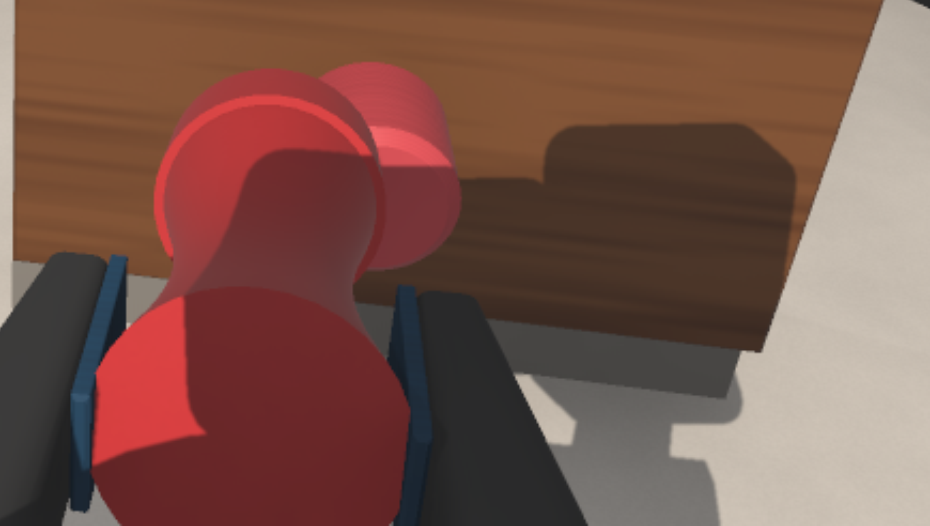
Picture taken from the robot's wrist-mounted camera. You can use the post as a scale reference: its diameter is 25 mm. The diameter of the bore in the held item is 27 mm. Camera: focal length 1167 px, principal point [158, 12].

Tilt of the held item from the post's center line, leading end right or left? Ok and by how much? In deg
1 degree left
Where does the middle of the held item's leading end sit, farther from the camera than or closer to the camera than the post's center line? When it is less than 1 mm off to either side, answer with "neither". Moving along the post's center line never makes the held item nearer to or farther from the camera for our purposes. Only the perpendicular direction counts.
closer
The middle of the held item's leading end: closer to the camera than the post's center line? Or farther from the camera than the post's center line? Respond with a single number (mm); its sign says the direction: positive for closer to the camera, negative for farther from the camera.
+8.3
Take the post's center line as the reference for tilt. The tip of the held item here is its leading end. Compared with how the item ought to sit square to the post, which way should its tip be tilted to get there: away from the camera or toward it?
Toward it
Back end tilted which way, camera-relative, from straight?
Toward the camera.
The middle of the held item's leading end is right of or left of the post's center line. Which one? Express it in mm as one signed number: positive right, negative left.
-14.6
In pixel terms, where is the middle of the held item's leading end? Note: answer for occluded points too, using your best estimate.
[272, 171]
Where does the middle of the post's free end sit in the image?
[374, 208]
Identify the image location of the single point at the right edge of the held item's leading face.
[379, 171]
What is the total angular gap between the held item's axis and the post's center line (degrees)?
13
